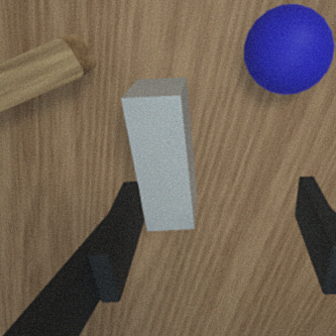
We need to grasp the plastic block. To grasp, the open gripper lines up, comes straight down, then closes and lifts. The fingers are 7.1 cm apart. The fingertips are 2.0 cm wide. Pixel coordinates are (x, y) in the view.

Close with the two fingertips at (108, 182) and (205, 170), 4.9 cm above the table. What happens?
The fingers miss it, and close on air.
